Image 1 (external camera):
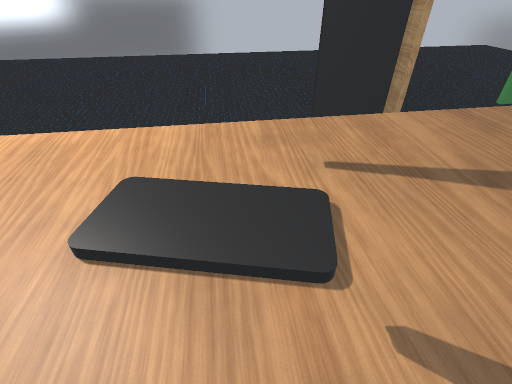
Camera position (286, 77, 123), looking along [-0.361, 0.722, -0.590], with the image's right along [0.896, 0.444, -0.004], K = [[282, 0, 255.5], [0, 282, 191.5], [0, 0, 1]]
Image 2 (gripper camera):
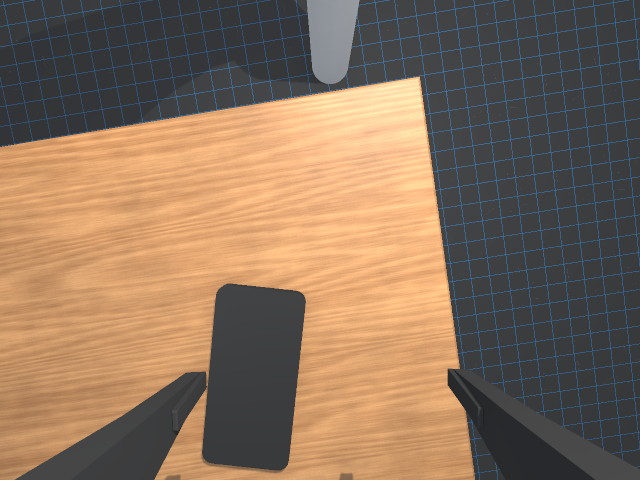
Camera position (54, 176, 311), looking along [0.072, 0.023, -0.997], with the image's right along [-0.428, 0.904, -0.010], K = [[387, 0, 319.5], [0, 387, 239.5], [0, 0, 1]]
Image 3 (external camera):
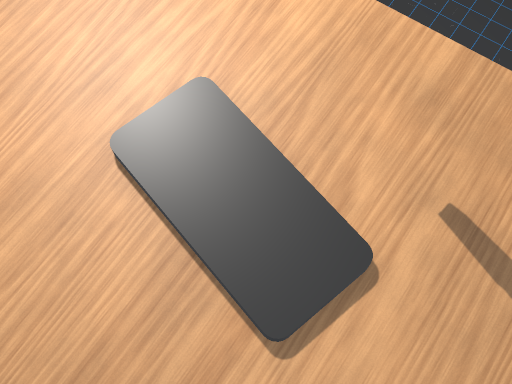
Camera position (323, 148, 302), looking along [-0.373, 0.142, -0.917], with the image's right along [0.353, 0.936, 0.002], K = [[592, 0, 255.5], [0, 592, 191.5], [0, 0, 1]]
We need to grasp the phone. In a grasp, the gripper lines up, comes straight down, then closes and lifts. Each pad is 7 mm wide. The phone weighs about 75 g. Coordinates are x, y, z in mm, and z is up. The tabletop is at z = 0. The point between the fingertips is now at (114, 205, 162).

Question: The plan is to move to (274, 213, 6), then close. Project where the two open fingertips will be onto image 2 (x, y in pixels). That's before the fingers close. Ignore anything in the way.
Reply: (194, 471) and (308, 469)

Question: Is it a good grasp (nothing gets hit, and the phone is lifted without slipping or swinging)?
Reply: No

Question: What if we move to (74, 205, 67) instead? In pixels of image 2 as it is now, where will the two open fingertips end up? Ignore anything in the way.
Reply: (277, 259) and (427, 257)

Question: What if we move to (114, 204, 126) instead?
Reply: (226, 345) and (420, 343)
